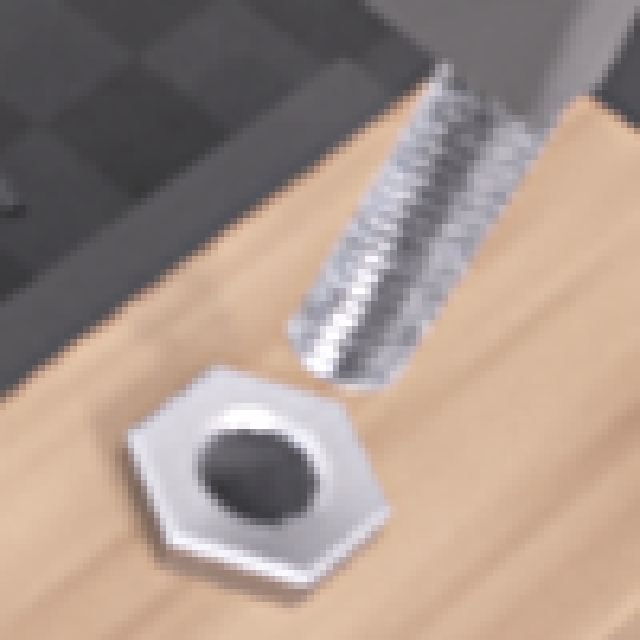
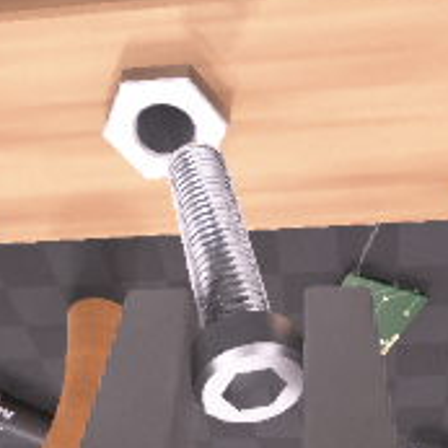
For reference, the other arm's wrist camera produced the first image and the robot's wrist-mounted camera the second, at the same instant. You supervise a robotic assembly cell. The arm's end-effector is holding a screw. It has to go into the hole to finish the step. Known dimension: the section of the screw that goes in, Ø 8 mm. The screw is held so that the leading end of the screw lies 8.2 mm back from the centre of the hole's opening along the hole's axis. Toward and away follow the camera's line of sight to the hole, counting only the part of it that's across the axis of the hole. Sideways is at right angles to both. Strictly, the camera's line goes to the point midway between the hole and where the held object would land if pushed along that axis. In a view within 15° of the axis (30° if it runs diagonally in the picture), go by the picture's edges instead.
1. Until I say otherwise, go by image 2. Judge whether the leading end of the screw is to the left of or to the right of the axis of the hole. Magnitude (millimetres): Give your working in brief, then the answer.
Tip at (196, 165), hole at (164, 132)
Gap along the axis ≈ 8.2 mm
Pushed straight in, it lands at (201, 128)
Its miss has a component of 35.7 px right
Scale that way ≈ 7.23 px/mm
Offset = 35.7 / 7.23 = 4.9 mm
Final answer: right, 4.9 mm
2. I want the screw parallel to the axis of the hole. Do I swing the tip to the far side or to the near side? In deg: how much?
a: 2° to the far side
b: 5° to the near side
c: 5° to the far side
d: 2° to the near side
b
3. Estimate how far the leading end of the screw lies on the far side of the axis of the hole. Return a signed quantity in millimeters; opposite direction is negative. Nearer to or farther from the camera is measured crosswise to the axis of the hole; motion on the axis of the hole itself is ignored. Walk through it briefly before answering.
Image 2: tip at (196, 165), hole at (164, 132)
Image 1: tip at (342, 354), hole at (260, 468)
Let g be the gap along the axis, d the offset away from image 2's camera, and s the offset to the right in image 2
s ≈ 4.9 mm
In image 2 it looks 3.3 mm out along the axis: 0.59 g + 0.8 d - 0.03 s = 3.3
In image 1 it looks 9.1 mm out along the axis: 0.63 g - 0.48 d + 0.61 s = 9.1
Solving: g = 8.3 mm, d = -1.8 mm
Final answer: -1.8
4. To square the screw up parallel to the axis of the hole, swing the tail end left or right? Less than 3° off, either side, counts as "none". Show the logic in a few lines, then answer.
Tip at (196, 165)
30 mm back along its center line: (237, 325)
If it were straight, that would be at (171, 336)
The difference has a component of 62.4 px right
At about 9.01 px/mm, that's 62.4 / 9.01 = 6.9 mm
Its tail end leans asin(6.9 / 30) = 13° that way, so its tip points left
Final answer: left
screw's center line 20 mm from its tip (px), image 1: (482, 122)
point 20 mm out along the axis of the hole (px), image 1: (347, 284)
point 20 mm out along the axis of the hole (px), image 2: (146, 229)
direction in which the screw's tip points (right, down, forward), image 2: [-0.18, -0.76, 0.63]
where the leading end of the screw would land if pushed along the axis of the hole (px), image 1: (307, 426)
